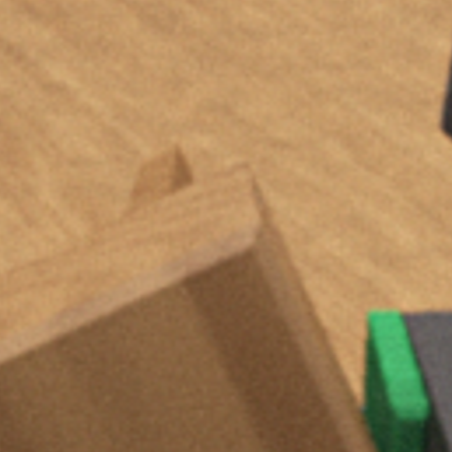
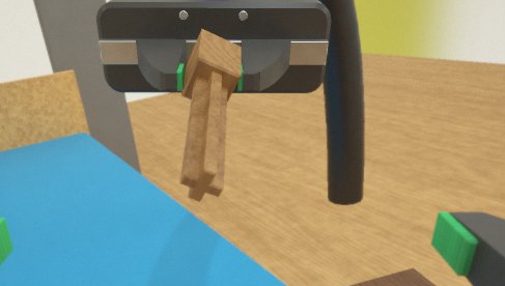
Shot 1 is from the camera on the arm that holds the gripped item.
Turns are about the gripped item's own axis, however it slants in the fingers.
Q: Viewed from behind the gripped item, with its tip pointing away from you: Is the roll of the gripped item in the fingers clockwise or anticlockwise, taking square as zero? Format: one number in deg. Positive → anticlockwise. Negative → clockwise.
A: +25
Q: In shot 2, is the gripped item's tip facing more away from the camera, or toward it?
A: Toward
